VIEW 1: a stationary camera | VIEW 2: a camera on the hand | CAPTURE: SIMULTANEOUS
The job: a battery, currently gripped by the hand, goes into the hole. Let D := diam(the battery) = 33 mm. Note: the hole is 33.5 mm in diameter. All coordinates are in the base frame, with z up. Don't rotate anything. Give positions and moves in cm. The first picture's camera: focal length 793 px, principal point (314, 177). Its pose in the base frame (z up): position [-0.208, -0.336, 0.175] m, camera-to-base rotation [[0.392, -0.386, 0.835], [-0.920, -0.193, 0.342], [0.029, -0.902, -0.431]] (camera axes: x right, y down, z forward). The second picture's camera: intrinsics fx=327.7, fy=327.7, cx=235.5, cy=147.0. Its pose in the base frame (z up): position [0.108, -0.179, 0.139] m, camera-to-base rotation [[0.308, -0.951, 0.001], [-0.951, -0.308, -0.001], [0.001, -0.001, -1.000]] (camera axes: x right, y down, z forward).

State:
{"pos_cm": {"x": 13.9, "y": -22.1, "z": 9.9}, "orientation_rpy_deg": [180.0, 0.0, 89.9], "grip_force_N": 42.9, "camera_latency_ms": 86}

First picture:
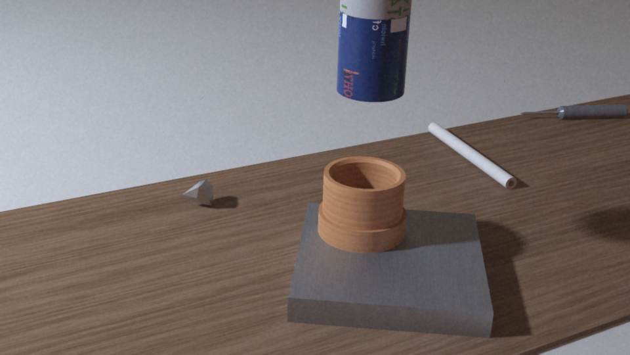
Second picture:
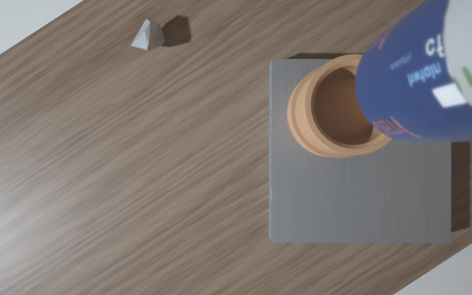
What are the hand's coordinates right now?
{"x": 13.9, "y": -22.1, "z": 9.9}
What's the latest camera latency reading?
86 ms
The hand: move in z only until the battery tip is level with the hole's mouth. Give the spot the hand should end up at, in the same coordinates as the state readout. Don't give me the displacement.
{"x": 13.9, "y": -22.1, "z": 5.5}
